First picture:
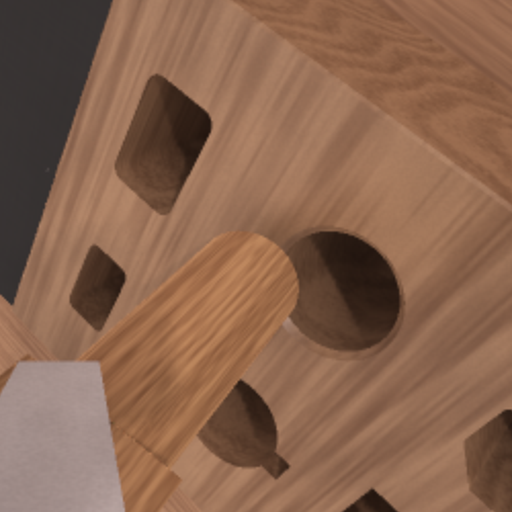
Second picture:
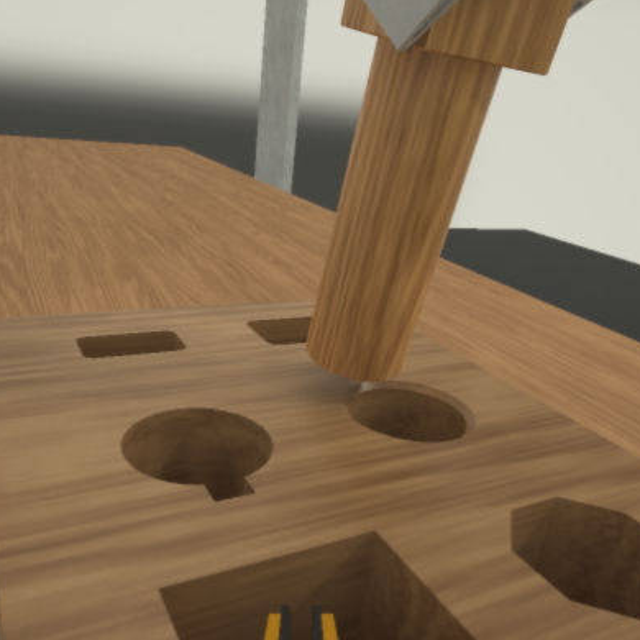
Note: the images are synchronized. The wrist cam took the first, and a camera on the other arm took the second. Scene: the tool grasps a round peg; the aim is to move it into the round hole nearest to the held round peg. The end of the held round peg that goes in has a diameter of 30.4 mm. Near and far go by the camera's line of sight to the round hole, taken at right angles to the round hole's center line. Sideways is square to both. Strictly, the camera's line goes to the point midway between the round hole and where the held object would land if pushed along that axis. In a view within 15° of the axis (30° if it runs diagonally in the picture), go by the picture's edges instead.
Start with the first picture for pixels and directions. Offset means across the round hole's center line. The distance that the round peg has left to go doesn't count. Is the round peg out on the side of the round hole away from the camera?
Yes
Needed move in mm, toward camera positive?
13.0 mm
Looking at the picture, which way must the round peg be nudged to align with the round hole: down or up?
Down
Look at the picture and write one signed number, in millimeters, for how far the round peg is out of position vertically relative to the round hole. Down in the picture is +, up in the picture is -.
-17.0 mm
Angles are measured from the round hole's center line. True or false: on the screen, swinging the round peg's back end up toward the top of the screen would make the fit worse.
False
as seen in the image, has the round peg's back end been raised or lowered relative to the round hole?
it's been lowered.
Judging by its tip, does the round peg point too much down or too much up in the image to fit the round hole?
up
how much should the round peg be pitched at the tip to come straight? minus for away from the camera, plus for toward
+4°
